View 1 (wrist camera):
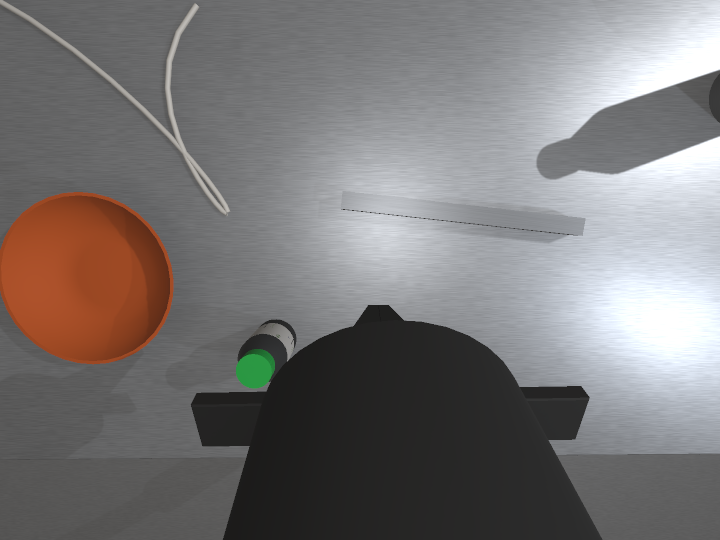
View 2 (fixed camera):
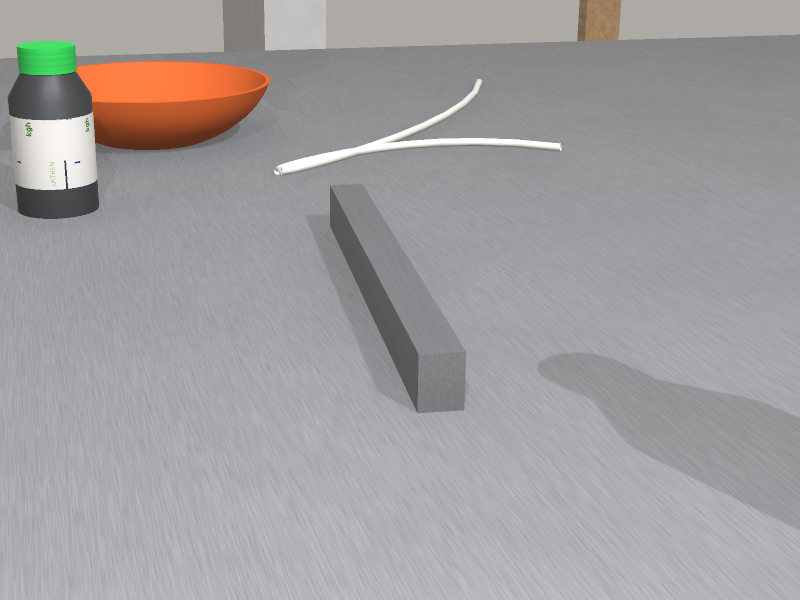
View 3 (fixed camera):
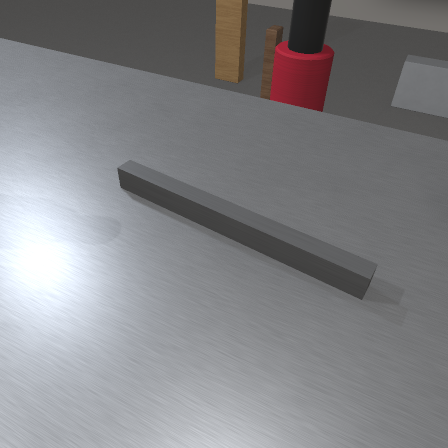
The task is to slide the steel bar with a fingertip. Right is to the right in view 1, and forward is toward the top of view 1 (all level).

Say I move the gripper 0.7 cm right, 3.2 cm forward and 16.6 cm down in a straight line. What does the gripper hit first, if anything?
Nothing
